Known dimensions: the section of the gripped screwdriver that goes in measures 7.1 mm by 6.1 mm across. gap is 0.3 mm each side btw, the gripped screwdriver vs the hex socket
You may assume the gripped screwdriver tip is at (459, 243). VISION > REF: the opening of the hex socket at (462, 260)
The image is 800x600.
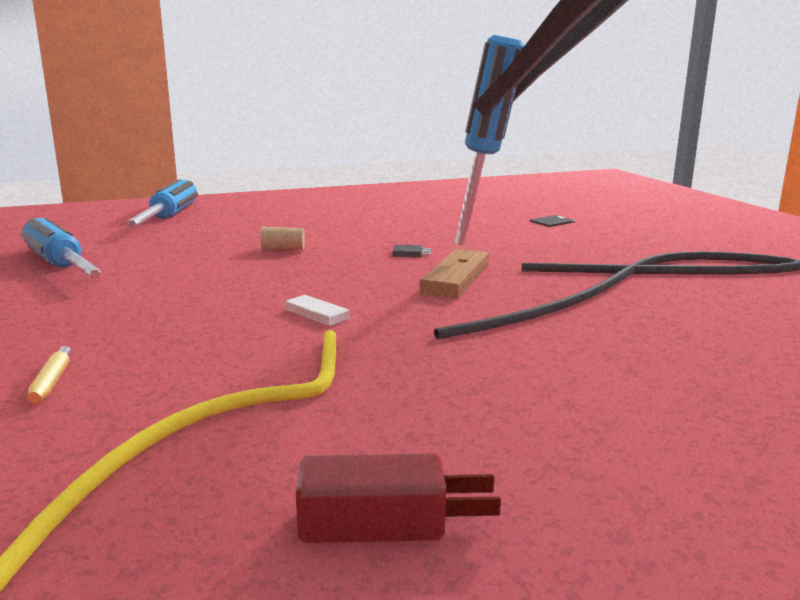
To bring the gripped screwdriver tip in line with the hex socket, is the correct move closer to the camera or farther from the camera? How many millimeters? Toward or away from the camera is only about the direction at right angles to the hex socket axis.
Hard to tell from this view: somewhere between 9.0 mm closer and 2.0 mm farther. A closer look or another angle would help.
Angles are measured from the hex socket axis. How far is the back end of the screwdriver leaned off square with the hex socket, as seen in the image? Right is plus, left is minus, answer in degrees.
11°
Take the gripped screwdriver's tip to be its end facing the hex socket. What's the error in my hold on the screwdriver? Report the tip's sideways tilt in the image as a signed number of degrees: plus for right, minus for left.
-11°
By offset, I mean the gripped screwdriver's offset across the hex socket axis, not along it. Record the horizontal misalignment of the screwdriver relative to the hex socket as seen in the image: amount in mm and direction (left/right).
2.4 mm left
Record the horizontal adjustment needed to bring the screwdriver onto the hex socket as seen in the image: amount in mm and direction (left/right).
2.4 mm right
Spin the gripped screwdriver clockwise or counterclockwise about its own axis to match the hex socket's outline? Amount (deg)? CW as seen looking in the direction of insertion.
Can't tell exactly from this view: probably between 31° clockwise and 13° counterclockwise. A closer look or another angle would help.
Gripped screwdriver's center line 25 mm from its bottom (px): (467, 208)
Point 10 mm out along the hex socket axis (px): (463, 246)
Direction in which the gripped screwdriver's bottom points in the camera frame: [-0.18, 0.91, 0.38]
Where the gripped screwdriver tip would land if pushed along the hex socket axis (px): (459, 259)
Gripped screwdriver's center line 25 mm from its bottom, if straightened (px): (460, 207)
